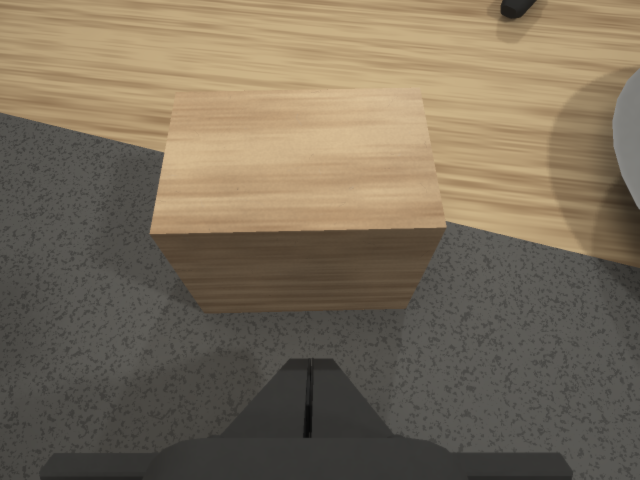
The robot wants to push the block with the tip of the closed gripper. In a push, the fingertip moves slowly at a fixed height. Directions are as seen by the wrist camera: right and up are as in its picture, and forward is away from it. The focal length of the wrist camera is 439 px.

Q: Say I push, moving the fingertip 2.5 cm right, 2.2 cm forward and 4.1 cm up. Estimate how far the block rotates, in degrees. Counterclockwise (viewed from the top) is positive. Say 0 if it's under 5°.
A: 17

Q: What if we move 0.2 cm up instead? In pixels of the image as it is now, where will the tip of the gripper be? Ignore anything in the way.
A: [311, 368]

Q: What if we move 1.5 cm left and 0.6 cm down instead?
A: [261, 393]
